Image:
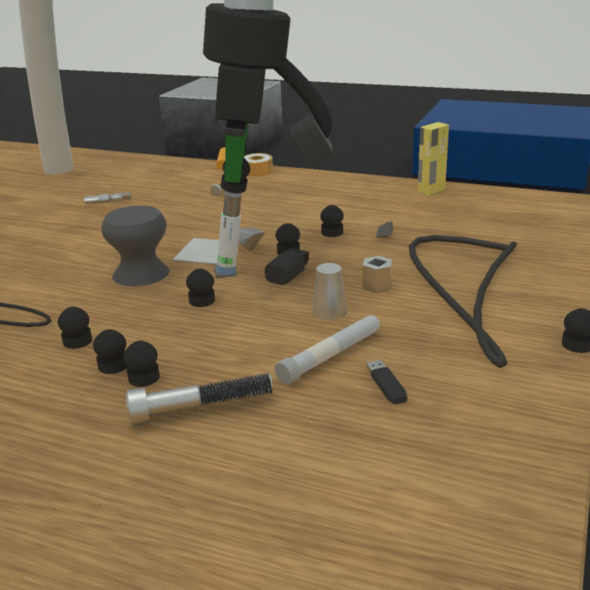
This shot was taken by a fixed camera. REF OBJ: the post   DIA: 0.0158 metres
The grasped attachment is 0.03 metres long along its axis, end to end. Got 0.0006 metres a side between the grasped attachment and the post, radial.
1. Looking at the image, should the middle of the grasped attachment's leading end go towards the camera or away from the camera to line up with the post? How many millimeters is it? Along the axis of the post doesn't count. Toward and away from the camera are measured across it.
Unclear from this view: somewhere between 0 mm and 13 mm away. I'd look again from closer, or from another side.
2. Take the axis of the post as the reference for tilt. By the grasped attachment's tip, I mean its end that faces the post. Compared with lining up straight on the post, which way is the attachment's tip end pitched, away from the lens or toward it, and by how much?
Away from the lens, 9°
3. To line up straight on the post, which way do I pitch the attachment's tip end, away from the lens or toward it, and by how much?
Toward the lens, 9°
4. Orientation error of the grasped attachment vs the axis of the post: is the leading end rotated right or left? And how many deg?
Left, 4°
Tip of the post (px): [233, 194]
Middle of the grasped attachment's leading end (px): [233, 187]
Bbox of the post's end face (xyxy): [224, 191, 241, 197]
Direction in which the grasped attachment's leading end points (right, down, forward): [-0.19, 0.81, 0.56]
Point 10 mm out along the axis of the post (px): [233, 183]
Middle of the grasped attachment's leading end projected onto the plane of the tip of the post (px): [232, 196]
